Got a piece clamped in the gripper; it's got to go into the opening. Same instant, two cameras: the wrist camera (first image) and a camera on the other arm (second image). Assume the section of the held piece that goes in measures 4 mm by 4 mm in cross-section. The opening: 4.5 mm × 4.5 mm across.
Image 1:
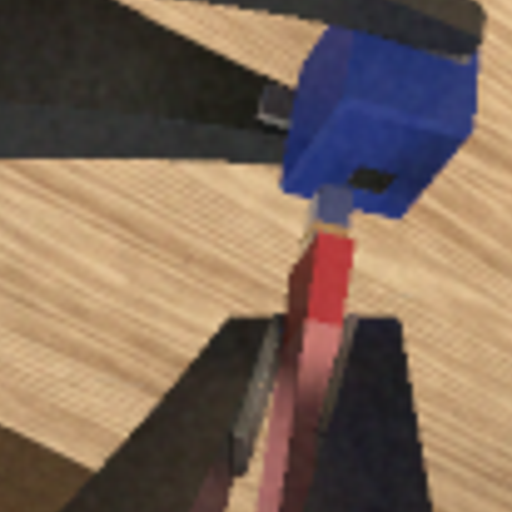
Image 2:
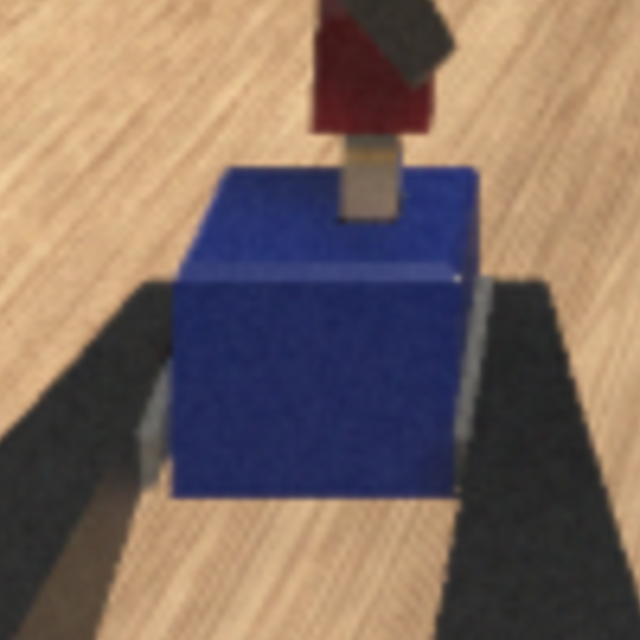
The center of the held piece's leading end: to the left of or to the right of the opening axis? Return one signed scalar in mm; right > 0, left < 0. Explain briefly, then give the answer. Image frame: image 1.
Tip at (331, 193), opening at (370, 180)
Gap along the axis ≈ 2.0 mm
Pushed straight in, it lands at (334, 175)
Its miss has a component of 36.6 px left
Scale that way ≈ 8.89 px/mm
Offset = 36.6 / 8.89 = 4.1 mm
Final answer: -4.1
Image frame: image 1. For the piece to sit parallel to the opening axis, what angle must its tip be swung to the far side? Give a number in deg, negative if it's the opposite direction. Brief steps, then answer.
Tip at (331, 193)
20 mm back along its center line: (302, 395)
If it were straight, that would be at (301, 395)
The difference has a component of 0.0 px to the far side
At about 4.38 px/mm, that's 0.0 / 4.38 = 0.0 mm
Its back end leans asin(0.0 / 20) = 0° that way
Final answer: 0
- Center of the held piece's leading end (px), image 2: (372, 209)
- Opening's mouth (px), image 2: (371, 207)
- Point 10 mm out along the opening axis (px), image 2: (372, 75)
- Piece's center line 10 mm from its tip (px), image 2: (374, 73)
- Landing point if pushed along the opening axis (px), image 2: (372, 236)
